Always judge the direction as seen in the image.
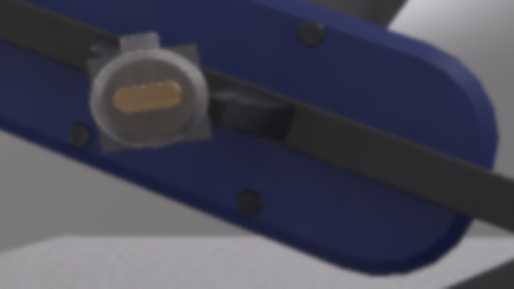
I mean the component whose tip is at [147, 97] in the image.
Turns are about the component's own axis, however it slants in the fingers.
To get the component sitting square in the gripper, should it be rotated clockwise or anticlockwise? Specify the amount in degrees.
Clockwise, 29 deg
